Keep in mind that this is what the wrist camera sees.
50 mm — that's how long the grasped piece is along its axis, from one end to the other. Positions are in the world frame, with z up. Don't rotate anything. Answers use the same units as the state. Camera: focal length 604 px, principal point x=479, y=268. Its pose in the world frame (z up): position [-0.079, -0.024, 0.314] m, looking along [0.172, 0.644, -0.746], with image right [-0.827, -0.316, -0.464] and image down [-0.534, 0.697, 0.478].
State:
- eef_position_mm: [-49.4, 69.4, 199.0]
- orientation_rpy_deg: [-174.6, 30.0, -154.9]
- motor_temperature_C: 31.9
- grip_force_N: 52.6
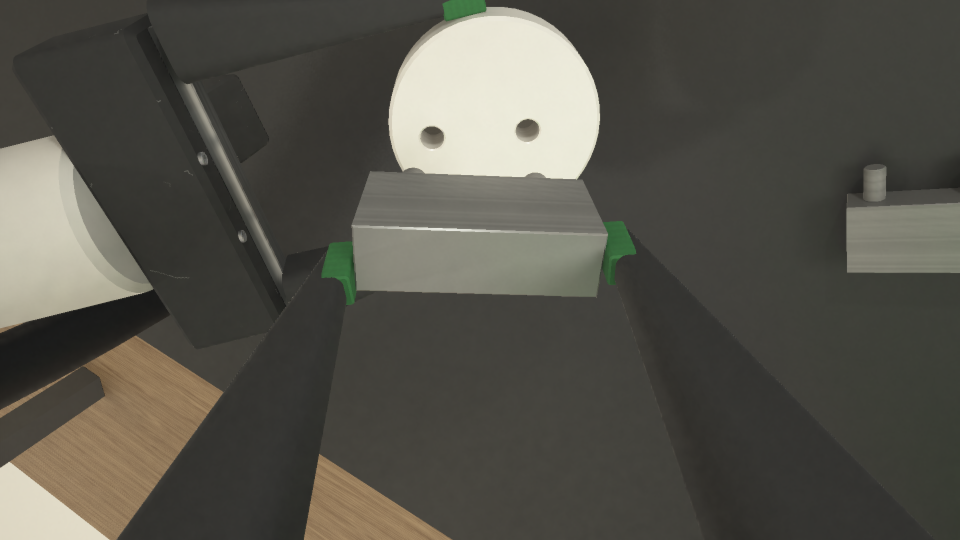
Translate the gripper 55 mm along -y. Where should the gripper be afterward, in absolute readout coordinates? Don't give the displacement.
[-49.4, 14.4, 199.0]
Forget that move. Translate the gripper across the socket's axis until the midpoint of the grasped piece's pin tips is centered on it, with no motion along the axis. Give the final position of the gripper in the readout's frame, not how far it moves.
[-54.5, 73.6, 197.0]
